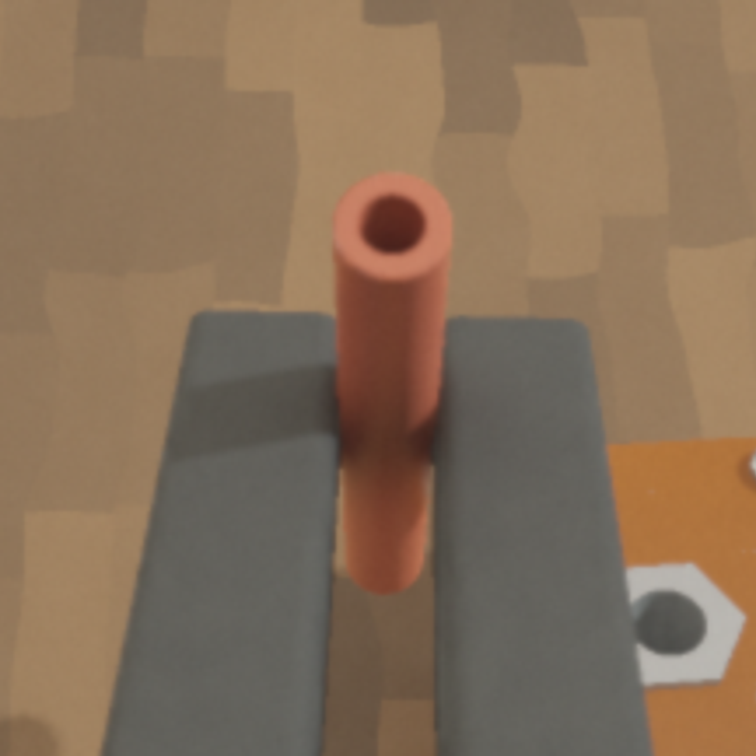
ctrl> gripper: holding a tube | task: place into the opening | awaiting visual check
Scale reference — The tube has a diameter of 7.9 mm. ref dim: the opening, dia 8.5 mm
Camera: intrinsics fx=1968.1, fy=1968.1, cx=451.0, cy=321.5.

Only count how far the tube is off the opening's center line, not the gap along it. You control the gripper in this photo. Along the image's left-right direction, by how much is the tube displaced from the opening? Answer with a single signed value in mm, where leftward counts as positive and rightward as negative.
+30 mm
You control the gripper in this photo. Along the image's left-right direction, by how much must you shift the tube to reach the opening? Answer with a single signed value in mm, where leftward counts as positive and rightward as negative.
-30 mm
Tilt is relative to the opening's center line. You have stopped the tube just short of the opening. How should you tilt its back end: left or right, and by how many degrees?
Left, 2°
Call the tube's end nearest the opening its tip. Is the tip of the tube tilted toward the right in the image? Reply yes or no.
no
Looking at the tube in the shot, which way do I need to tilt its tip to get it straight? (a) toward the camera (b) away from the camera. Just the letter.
a
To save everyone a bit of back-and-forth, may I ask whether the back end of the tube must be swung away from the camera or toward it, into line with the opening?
Away
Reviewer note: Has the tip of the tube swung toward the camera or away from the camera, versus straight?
The tip has swung 20° away from the camera.
